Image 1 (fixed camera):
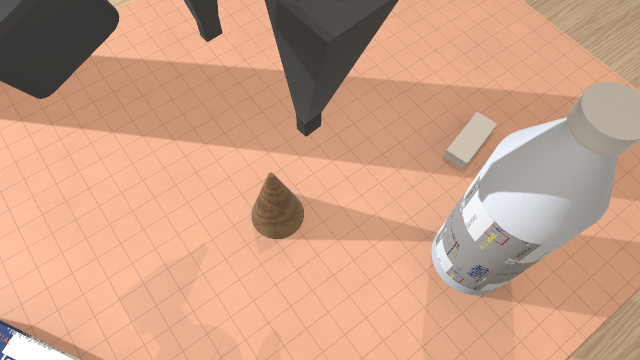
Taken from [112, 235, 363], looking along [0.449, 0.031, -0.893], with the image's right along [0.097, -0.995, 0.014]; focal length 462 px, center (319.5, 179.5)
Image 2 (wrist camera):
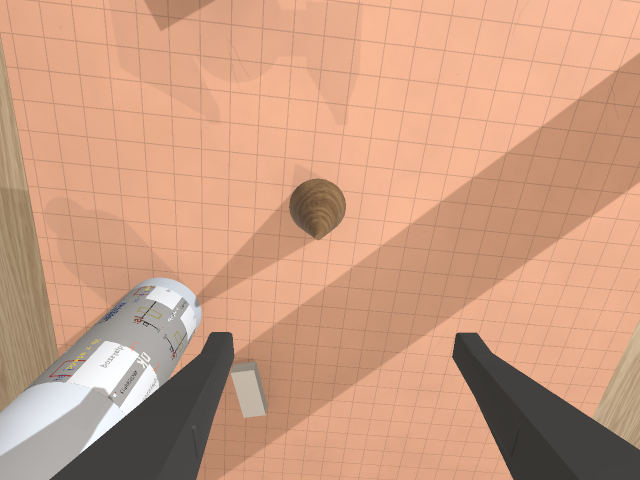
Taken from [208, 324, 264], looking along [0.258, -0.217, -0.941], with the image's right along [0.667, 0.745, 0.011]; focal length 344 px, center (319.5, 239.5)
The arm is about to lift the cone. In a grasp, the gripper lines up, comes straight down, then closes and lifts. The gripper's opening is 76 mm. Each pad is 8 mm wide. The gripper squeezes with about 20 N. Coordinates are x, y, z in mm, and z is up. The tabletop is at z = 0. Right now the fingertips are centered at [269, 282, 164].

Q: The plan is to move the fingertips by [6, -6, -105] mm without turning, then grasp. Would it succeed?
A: No

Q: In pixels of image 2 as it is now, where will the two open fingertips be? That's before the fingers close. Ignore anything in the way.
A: [271, 253] and [390, 254]

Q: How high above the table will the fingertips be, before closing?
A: 60 mm

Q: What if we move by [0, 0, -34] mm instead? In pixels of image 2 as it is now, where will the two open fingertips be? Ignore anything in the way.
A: [251, 296] and [424, 297]

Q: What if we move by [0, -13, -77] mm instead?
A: [248, 272] and [383, 273]

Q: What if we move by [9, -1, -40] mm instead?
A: [266, 304] and [430, 304]

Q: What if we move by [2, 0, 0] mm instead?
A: [237, 347] and [455, 347]

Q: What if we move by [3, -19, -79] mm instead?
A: [244, 280] and [376, 281]

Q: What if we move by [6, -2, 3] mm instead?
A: [239, 365] and [460, 365]

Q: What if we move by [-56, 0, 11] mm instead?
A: [73, 241] and [351, 242]

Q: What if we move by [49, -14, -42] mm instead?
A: [304, 369] and [454, 369]
